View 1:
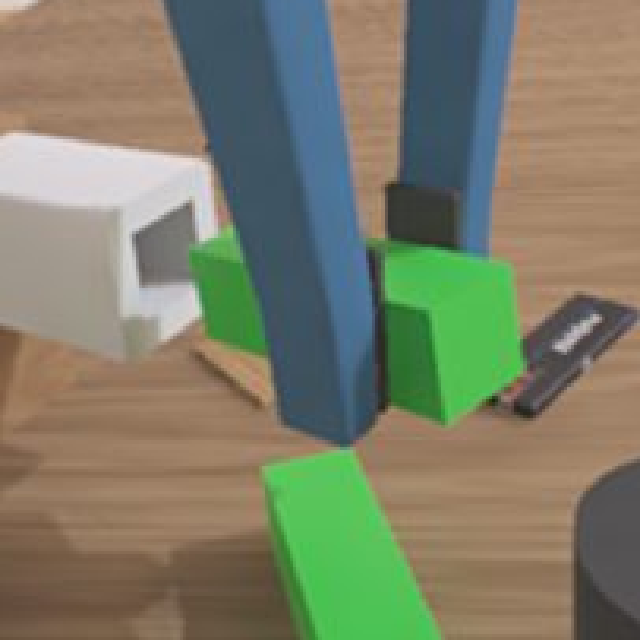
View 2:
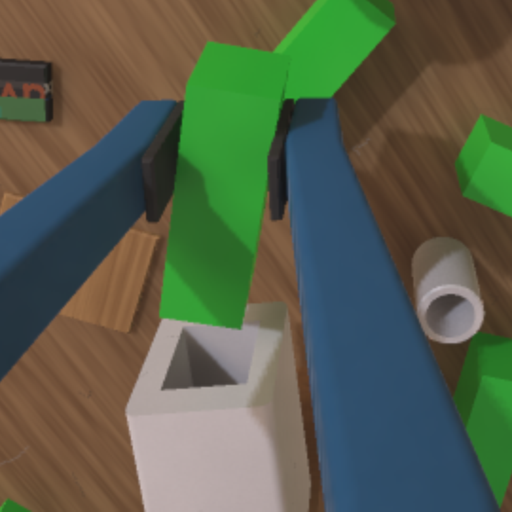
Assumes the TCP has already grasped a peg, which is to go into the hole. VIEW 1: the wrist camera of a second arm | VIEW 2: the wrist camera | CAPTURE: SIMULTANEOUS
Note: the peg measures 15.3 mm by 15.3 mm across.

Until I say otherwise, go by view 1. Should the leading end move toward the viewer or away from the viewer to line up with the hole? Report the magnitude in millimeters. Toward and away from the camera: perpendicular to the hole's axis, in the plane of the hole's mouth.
1.5 mm away
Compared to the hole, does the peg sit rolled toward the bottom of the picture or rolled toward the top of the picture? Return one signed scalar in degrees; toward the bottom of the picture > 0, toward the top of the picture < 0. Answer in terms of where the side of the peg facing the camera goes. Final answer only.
0
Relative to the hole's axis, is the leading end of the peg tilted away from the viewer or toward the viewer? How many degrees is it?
18° away
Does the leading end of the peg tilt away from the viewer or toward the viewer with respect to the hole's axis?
away
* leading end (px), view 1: (234, 275)
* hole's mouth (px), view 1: (169, 259)
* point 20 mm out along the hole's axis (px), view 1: (268, 281)
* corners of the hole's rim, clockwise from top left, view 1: (130, 234), (193, 197), (204, 283), (145, 324)
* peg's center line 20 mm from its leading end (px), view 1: (317, 299)
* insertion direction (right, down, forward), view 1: [-0.84, -0.16, 0.51]
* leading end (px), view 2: (209, 291)
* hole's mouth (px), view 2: (213, 353)
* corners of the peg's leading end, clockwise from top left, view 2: (180, 255), (254, 267), (241, 330), (158, 317)
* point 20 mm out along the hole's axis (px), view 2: (199, 265)
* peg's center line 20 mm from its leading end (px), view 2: (221, 208)
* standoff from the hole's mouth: 14.5 mm
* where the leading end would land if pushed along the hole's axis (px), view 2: (219, 354)
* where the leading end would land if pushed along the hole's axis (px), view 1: (164, 260)
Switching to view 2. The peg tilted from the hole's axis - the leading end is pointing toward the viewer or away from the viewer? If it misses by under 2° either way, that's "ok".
away
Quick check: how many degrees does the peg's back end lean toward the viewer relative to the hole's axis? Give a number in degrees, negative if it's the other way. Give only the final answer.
12
